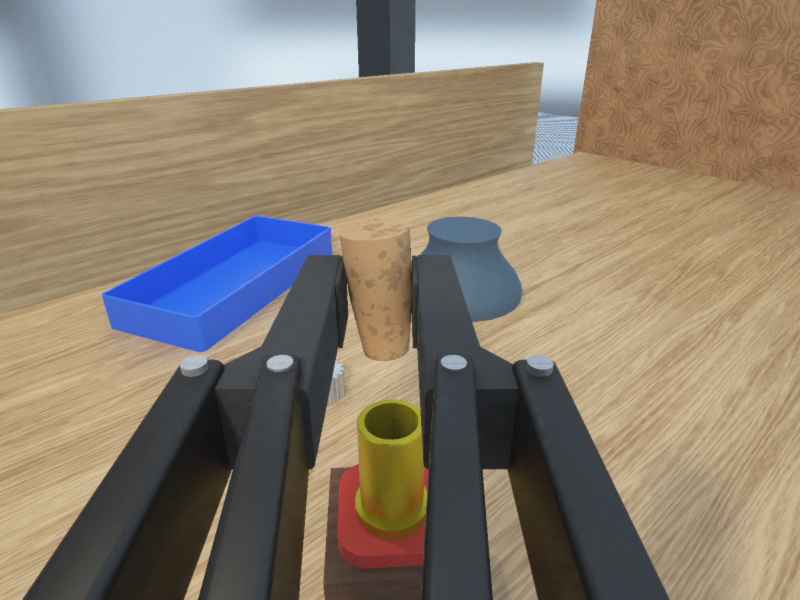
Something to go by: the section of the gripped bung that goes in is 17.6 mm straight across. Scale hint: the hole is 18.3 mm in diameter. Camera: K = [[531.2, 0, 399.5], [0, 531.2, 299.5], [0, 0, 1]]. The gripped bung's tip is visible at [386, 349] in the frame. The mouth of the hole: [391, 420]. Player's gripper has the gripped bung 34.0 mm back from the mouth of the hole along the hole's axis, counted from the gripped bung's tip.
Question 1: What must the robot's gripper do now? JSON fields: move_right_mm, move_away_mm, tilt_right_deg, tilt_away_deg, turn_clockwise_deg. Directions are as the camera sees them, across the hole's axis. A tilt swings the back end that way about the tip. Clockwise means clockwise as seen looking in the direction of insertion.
{"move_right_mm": 1.2, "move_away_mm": 8.2, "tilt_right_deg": 4, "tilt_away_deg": -3, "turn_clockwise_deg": 0}

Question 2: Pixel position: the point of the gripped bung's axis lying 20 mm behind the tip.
[380, 286]

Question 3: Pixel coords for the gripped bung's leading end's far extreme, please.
[386, 337]

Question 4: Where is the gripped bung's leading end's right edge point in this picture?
[409, 347]

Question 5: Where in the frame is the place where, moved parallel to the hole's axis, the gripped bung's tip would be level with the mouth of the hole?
[387, 437]

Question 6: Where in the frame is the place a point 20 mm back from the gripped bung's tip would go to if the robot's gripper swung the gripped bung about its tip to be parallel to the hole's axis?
[385, 287]
